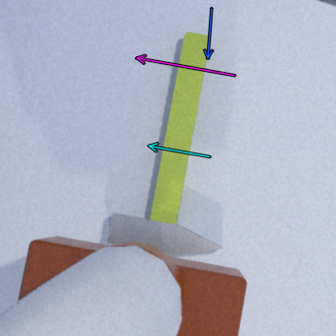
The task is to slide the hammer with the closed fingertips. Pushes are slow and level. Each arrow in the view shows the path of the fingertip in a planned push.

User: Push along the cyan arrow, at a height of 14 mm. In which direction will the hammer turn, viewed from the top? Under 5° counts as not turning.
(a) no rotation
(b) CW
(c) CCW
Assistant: c
